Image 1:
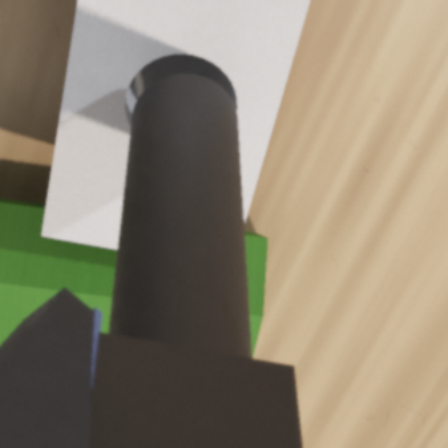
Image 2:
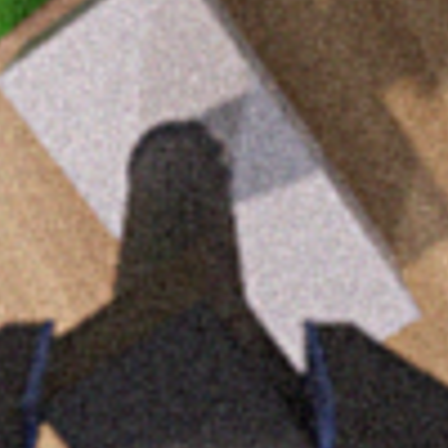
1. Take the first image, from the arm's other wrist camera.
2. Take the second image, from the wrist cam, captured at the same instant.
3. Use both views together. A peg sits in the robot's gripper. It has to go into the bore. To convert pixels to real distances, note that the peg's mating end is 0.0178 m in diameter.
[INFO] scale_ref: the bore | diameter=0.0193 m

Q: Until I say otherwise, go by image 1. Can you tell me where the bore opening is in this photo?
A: (181, 106)
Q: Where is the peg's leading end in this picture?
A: (184, 123)
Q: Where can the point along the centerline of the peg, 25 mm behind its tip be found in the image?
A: (182, 202)
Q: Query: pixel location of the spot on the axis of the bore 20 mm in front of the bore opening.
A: (179, 165)
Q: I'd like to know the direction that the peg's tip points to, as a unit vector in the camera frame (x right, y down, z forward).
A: [0.02, -0.62, 0.78]
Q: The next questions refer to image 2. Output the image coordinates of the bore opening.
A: (180, 172)
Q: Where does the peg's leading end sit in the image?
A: (179, 187)
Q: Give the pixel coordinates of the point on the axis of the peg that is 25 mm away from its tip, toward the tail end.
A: (179, 233)
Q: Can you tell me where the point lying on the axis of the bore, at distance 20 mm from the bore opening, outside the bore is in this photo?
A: (180, 206)
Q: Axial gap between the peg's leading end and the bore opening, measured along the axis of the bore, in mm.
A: 6.7 mm
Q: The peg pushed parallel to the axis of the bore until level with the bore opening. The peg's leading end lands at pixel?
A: (179, 176)
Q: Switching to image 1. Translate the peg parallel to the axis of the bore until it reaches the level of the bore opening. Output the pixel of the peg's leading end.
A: (185, 105)
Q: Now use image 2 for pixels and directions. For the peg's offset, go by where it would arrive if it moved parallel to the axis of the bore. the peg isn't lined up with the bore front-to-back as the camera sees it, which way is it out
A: back, away from the camera
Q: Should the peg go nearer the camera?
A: Yes
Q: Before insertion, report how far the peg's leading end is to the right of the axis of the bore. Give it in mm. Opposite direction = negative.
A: -0.2
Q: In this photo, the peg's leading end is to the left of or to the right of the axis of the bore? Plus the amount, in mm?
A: 0.2 mm left
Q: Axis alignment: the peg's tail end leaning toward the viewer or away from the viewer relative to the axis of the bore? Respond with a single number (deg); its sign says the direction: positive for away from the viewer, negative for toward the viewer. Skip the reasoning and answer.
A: 0
